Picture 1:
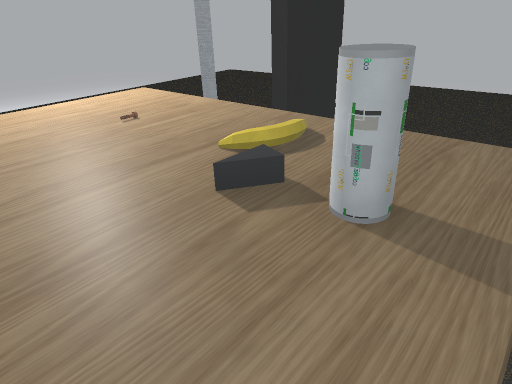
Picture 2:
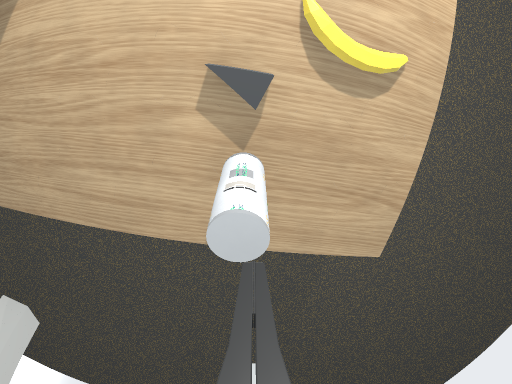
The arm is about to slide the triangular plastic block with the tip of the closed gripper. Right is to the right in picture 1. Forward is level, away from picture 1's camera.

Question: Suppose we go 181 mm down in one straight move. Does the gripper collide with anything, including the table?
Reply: Yes.
